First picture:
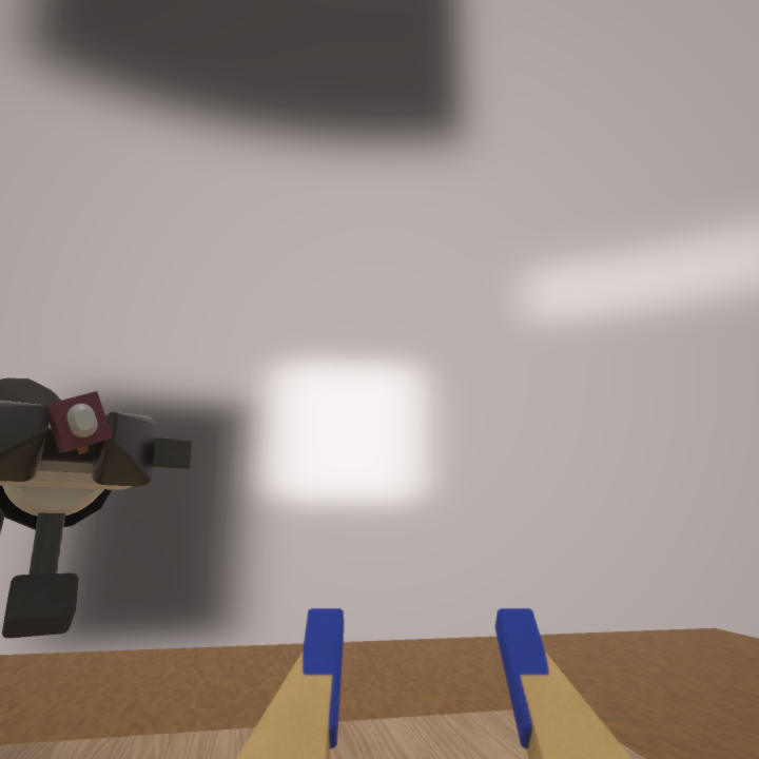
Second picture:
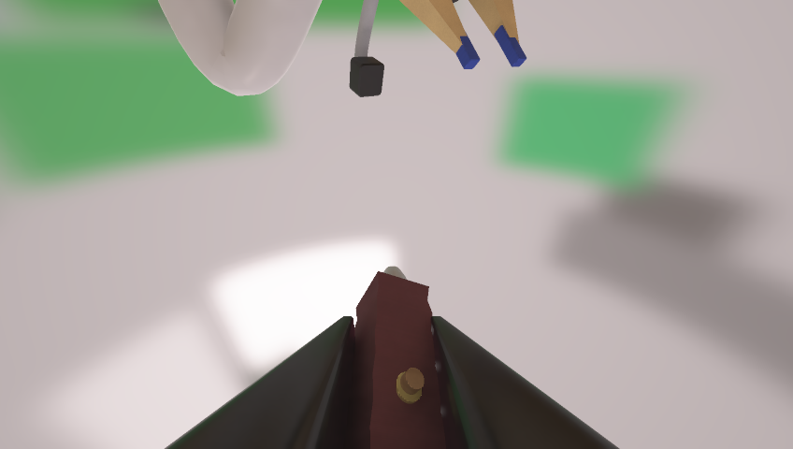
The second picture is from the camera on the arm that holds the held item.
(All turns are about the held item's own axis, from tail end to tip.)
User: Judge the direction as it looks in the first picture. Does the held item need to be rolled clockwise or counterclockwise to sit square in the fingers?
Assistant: clockwise
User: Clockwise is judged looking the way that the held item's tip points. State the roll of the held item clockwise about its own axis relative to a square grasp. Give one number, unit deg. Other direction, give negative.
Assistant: 24
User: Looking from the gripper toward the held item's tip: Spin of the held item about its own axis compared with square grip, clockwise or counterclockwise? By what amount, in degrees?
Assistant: clockwise, 24 deg
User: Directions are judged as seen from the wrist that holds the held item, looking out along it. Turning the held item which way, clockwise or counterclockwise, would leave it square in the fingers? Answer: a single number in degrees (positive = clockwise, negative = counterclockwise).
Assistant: -24
